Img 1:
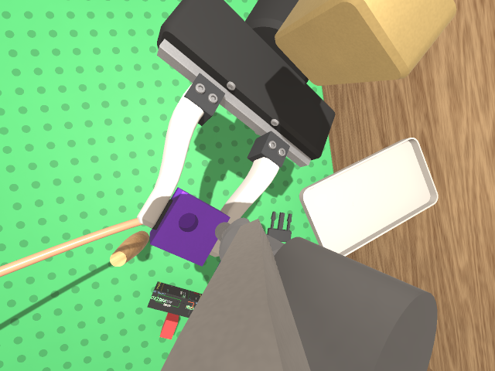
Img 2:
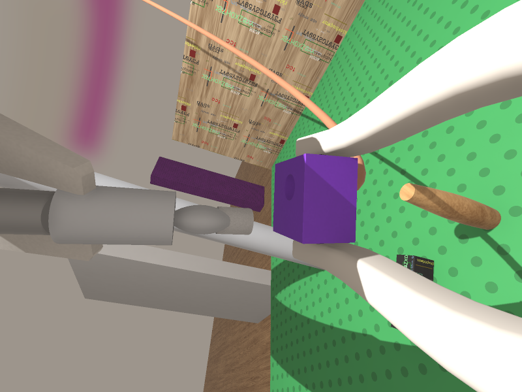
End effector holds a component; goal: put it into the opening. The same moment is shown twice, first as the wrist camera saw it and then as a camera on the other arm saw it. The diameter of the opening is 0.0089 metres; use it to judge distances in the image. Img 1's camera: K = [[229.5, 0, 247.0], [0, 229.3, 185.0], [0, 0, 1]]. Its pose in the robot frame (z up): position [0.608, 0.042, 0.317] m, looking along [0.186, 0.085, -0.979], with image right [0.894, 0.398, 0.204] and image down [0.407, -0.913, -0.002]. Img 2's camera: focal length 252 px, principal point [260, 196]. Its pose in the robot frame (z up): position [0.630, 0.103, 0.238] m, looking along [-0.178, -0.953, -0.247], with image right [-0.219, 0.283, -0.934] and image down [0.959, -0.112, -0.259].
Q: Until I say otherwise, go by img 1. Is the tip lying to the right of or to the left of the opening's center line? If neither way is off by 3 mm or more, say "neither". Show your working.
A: Tip at [223, 231], opening at [188, 222]
Gap along the axis ≈ 14.6 mm
Pushed straight in, it lands at [214, 222]
Its miss has a component of 25.9 px to the right
Scale that way ≈ 2.13 px/mm
Offset = 25.9 / 2.13 = 12.2 mm
=> Right
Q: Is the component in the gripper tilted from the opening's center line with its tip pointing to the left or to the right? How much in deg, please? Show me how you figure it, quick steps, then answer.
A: Tip at [223, 231]
50 mm back along its center line: [288, 284]
If it were straight, that would be at [292, 292]
The difference has a component of 4.2 px to the left
At about 3.9 px/mm, that's 4.2 / 3.9 = 1.1 mm
Its tail end leans asin(1.1 / 50) = 1° that way, so its tip points to the right
=> 1° right
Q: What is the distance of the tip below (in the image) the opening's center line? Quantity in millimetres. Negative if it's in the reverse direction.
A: +1.5
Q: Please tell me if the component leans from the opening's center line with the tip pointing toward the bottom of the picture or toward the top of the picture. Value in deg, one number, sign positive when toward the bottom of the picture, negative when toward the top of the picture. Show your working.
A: Tip at [223, 231]
50 mm back along its center line: [288, 284]
If it were straight, that would be at [292, 292]
The difference has a component of 9.0 px toward the top of the picture
At about 4.27 px/mm, that's 9.0 / 4.27 = 2.1 mm
Its tail end leans asin(2.1 / 50) = 2° that way, so its tip points toward the bottom of the picture
=> +2
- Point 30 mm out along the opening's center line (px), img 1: [203, 243]
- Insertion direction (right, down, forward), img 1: [-0.40, -0.09, 0.91]
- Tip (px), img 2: [250, 221]
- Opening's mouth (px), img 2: [289, 187]
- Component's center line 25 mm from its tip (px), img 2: [161, 217]
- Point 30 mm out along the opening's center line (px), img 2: [197, 183]
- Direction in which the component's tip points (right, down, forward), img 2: [0.95, 0.07, 0.30]
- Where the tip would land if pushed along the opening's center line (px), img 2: [294, 221]
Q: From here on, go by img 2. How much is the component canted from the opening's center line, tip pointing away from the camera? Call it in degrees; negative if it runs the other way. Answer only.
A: +1
